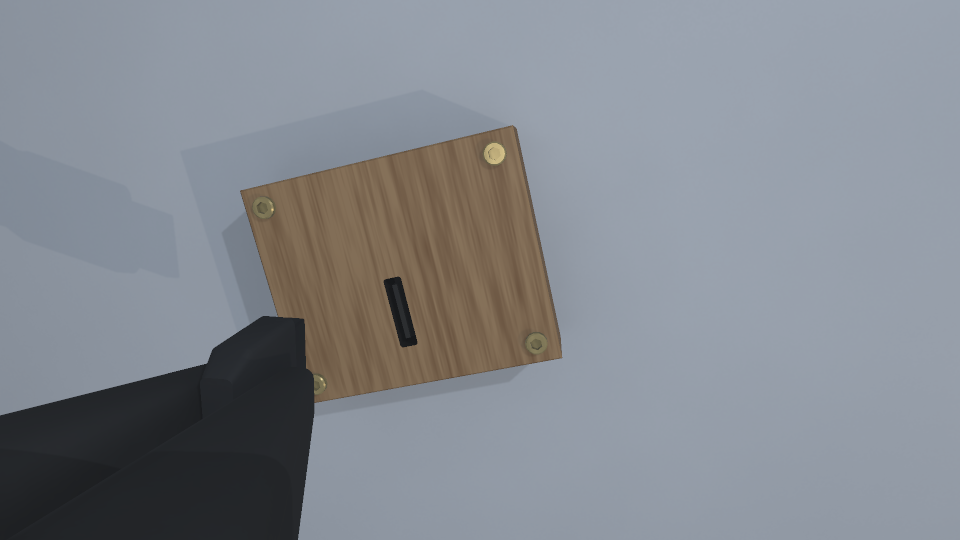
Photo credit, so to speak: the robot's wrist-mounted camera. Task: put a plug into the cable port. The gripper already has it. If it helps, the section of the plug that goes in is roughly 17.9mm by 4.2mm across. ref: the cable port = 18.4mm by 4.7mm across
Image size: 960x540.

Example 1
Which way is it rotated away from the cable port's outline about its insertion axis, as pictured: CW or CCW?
CW

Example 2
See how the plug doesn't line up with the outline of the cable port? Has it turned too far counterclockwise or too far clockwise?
clockwise

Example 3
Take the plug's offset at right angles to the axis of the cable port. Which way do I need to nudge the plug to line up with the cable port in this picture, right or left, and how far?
Right, 20.1 mm

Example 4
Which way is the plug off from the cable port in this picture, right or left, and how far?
Left, 20.1 mm

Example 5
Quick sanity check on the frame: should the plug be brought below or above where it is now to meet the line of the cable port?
Above
